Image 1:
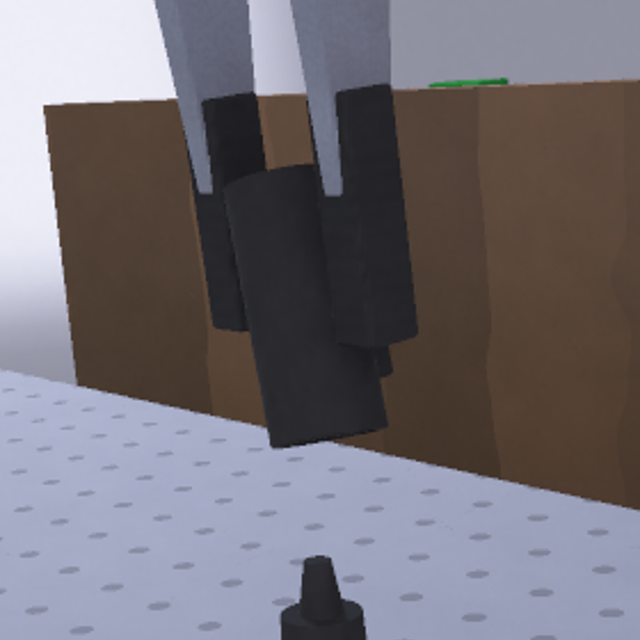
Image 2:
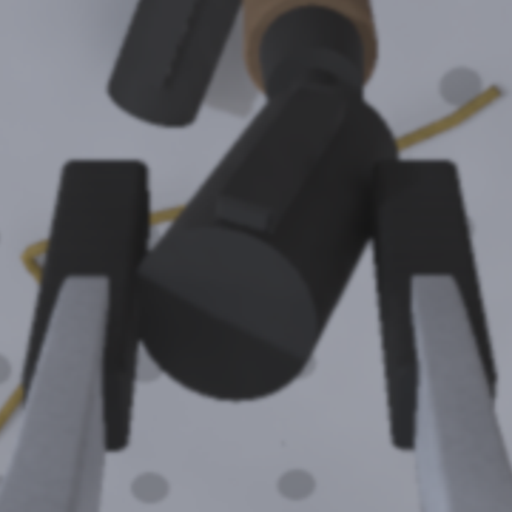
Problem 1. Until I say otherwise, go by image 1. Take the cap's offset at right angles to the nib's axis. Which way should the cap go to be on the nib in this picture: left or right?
left
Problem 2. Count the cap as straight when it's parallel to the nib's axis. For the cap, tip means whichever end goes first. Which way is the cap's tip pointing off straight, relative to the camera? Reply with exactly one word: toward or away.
toward
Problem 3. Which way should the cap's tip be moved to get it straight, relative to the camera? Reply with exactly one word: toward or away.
away
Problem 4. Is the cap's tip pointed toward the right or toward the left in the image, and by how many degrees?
Toward the right, 6°
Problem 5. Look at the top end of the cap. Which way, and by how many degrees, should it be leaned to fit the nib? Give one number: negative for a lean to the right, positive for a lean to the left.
-6°
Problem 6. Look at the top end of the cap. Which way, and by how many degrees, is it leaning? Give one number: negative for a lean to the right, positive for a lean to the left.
+6°
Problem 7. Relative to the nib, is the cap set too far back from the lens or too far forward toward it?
Too far back from the lens, 3 mm.
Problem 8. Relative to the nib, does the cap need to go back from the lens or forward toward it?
Forward toward the lens, 3 mm.
